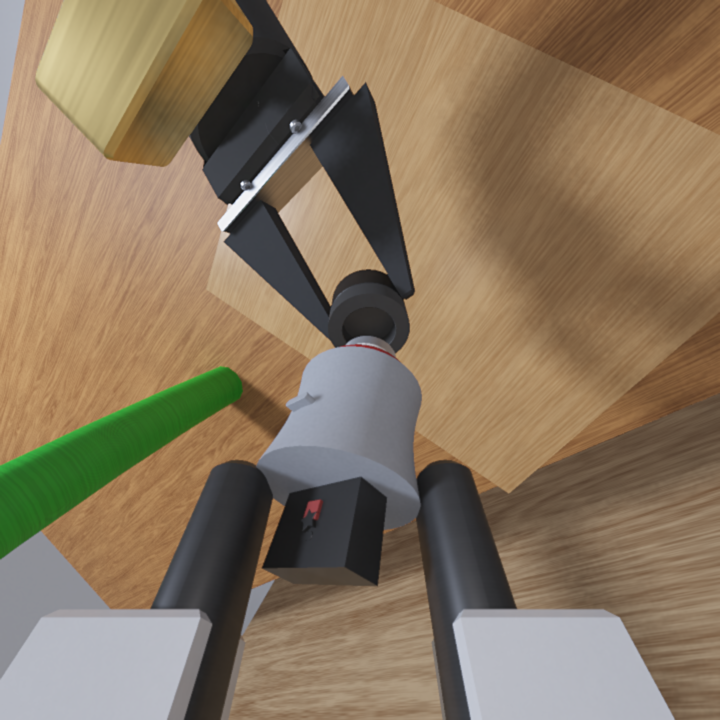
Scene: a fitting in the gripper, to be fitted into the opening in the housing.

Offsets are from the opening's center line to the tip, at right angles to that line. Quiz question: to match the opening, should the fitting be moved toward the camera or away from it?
Toward it

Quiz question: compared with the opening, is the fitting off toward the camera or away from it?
Away from it

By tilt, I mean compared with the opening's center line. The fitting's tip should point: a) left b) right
a

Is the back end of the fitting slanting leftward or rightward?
It slants leftward.
